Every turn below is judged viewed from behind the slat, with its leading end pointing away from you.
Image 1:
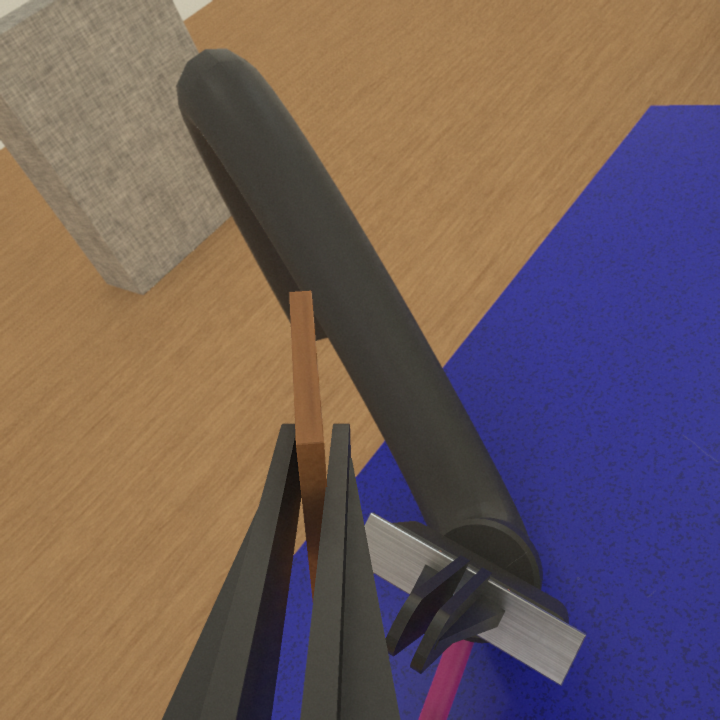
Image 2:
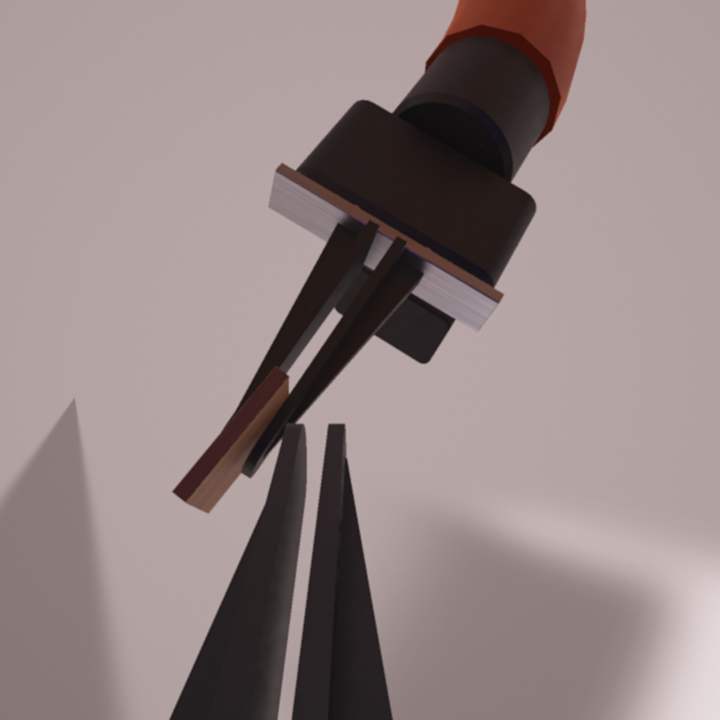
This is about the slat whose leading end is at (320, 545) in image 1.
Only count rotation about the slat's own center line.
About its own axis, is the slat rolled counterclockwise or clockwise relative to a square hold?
Counterclockwise
